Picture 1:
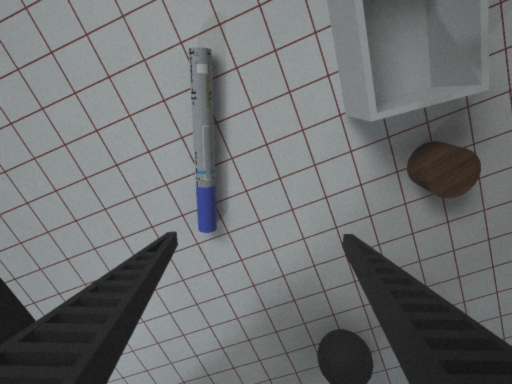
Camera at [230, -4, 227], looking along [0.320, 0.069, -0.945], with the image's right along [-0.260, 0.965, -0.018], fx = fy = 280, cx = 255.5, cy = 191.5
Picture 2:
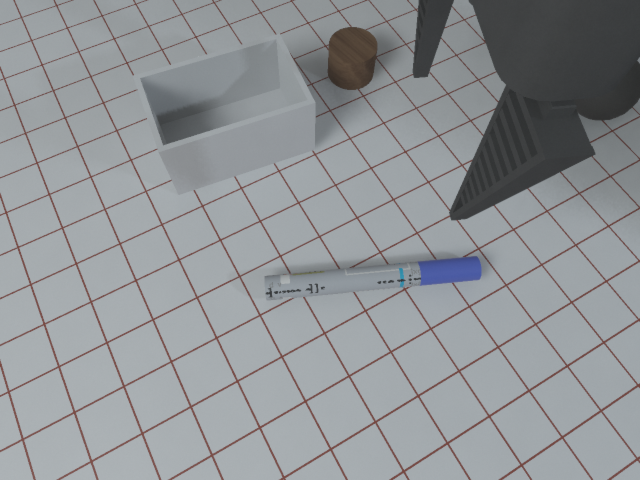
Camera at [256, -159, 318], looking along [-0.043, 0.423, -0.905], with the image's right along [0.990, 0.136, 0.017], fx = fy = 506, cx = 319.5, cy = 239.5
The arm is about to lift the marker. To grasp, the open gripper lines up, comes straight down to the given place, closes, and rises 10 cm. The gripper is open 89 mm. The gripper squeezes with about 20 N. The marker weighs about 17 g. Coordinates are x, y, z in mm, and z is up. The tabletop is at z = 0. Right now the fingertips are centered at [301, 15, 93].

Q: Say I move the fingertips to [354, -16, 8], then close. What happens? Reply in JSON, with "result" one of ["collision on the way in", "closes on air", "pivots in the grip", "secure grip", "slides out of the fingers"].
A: {"result": "closes on air"}

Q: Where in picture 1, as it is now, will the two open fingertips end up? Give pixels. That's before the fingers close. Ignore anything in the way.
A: [159, 235] and [260, 236]

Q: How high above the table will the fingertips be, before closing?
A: 8 mm
